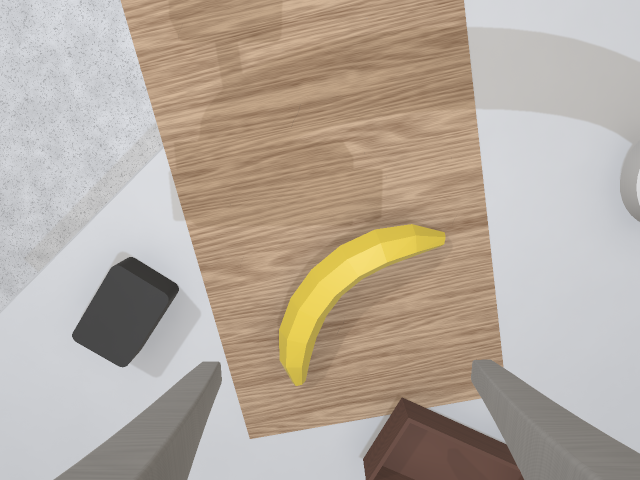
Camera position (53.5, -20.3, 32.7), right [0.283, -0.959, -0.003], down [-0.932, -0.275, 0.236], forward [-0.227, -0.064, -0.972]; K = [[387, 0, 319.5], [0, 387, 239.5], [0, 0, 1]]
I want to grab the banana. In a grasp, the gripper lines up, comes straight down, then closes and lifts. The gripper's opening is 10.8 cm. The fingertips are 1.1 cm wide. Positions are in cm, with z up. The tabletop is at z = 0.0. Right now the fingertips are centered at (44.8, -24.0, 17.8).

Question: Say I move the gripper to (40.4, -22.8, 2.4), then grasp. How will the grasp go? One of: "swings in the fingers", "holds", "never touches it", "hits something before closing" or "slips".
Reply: slips

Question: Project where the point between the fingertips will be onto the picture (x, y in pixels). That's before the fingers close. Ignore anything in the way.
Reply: (306, 308)

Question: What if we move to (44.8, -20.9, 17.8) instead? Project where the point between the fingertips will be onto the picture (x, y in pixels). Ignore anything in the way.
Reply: (278, 352)

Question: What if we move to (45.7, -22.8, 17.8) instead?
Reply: (326, 345)

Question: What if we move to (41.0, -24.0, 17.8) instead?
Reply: (321, 441)

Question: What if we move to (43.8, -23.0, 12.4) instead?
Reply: (318, 327)

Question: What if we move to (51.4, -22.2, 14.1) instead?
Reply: (348, 200)

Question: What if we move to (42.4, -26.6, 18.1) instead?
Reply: (388, 435)

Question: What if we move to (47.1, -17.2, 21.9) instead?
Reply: (165, 324)
